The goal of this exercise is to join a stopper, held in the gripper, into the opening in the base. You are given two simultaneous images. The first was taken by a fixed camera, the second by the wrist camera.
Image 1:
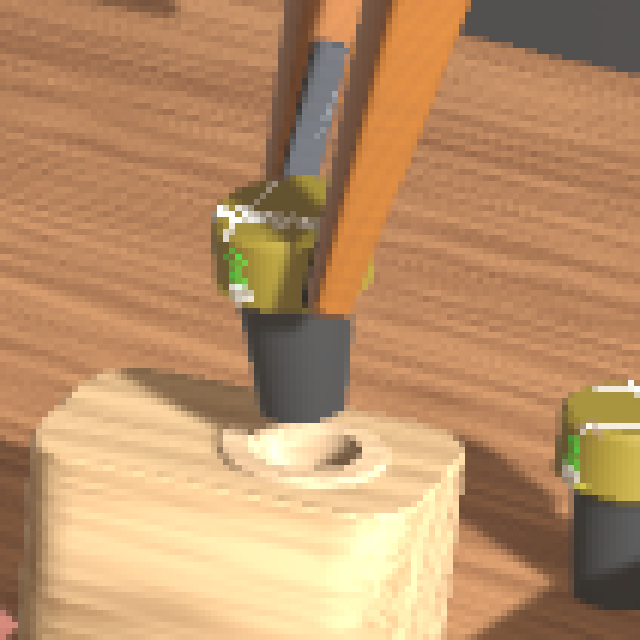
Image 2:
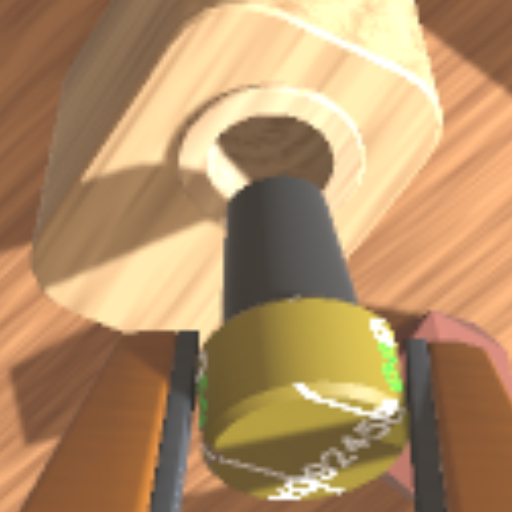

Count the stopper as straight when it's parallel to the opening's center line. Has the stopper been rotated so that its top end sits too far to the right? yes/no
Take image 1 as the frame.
no

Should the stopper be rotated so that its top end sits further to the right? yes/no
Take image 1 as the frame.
yes

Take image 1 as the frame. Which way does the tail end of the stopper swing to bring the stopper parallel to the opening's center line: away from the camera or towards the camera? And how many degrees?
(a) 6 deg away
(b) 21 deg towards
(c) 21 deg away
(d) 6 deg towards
a
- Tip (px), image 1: (302, 402)
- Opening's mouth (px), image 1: (304, 446)
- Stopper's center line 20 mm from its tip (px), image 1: (295, 279)
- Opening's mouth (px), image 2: (270, 164)
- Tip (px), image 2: (276, 209)
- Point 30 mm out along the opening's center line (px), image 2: (279, 348)
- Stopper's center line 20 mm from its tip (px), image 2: (295, 352)
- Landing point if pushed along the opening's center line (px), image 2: (274, 170)
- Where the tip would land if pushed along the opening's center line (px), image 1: (298, 447)
